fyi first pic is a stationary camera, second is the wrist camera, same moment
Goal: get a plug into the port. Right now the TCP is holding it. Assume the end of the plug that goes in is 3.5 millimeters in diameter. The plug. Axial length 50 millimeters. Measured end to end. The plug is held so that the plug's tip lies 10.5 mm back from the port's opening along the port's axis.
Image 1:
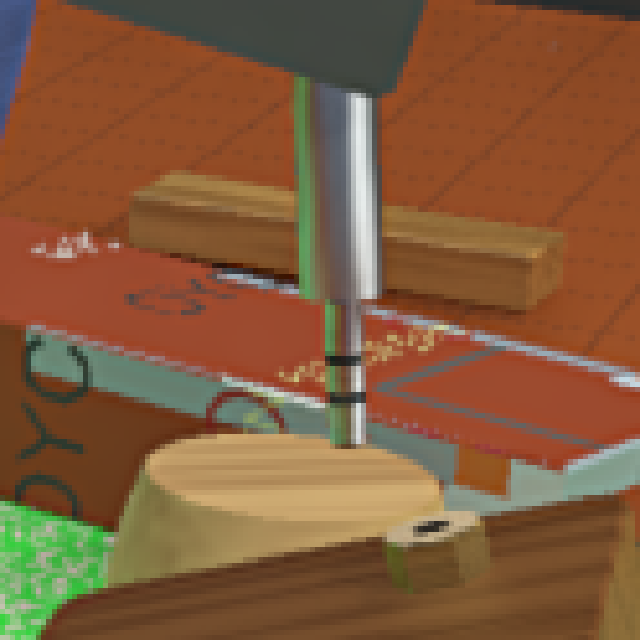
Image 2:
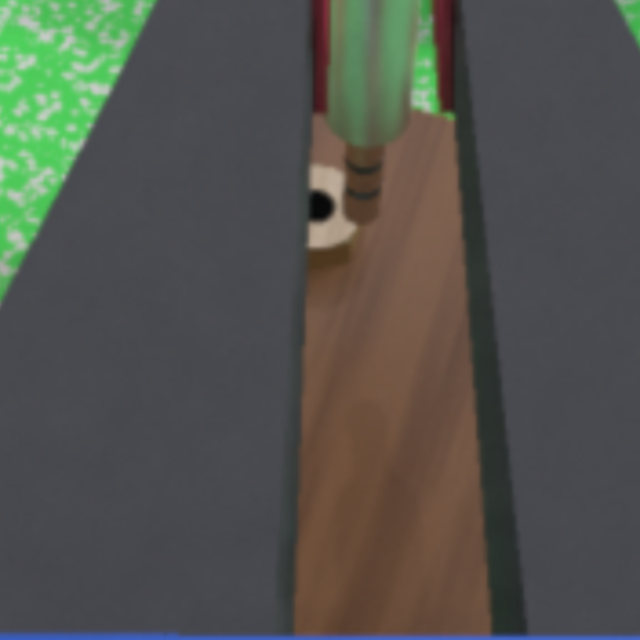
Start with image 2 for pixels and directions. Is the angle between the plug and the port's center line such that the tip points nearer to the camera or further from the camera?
Nearer

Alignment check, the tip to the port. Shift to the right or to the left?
Left

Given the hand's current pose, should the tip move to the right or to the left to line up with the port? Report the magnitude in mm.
4 mm left

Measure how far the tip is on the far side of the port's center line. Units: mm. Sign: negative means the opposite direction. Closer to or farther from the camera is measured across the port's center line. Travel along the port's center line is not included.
-6

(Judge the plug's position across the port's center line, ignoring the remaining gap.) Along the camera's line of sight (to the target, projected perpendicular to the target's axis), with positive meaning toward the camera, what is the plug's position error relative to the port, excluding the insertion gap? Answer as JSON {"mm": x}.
{"mm": 6}
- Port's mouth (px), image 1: [431, 527]
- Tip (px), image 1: [348, 445]
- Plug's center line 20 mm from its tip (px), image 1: [340, 228]
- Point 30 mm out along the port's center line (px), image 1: [358, 216]
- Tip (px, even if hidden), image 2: [360, 213]
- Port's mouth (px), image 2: [316, 206]
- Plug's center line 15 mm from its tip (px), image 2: [367, 105]
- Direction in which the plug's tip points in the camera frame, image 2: [-0.03, 0.70, 0.71]
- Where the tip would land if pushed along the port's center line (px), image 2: [356, 265]
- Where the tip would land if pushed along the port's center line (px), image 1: [374, 554]
